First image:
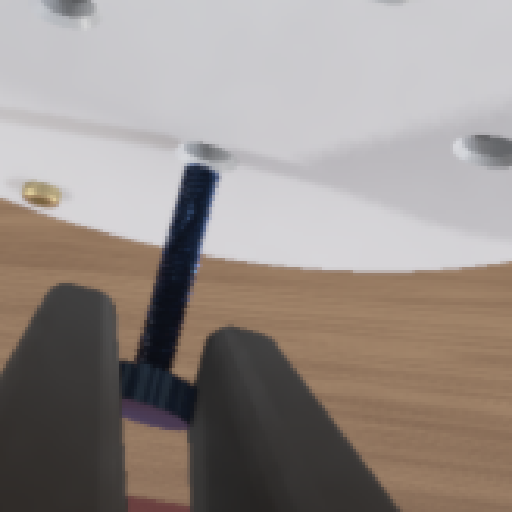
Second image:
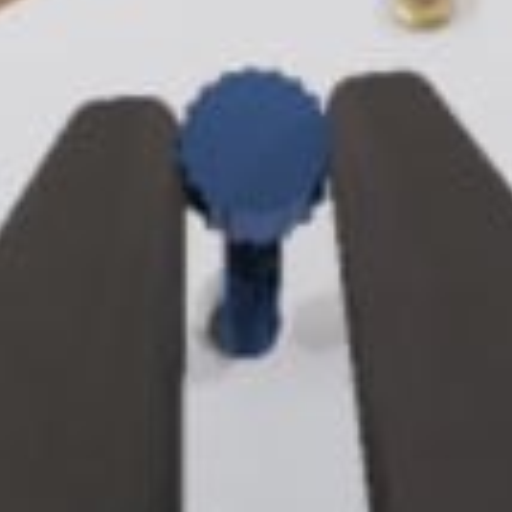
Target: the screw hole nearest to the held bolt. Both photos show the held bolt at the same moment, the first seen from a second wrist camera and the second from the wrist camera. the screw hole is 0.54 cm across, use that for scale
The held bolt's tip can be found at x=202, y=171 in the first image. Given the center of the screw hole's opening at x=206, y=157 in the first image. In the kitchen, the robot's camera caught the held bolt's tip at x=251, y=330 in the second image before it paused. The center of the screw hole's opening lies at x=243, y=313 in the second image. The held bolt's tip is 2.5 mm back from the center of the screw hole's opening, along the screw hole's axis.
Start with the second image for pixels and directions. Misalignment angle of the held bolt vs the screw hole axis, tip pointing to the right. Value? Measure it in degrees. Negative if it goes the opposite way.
-4

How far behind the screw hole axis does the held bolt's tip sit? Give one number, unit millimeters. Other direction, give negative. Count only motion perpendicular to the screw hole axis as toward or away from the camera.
-2.3

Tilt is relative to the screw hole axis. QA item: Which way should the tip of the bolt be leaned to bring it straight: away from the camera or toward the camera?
The tip should be leaned 2° away from the camera.

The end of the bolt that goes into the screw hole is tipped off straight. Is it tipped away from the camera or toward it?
toward
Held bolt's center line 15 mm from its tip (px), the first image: x=165, y=318
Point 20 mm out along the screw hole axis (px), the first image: x=171, y=353
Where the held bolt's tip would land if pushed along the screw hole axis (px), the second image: x=252, y=346
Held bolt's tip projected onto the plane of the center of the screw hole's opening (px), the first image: x=206, y=149
